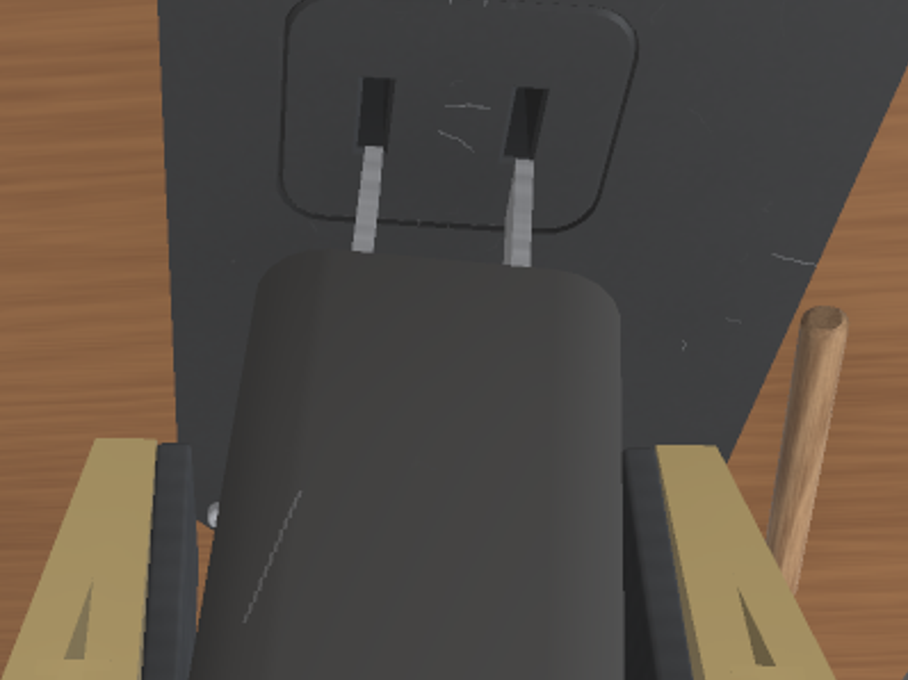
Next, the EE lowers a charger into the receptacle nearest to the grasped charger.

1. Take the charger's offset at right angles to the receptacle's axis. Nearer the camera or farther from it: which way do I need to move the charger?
Nearer the camera.
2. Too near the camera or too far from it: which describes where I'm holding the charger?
Too far from it.
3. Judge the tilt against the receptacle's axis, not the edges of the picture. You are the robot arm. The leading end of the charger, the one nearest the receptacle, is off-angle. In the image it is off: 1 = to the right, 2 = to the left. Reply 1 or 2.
1
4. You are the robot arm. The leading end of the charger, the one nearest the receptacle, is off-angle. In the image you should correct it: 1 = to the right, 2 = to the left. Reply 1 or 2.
2
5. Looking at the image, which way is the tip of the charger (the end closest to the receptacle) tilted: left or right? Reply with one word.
right
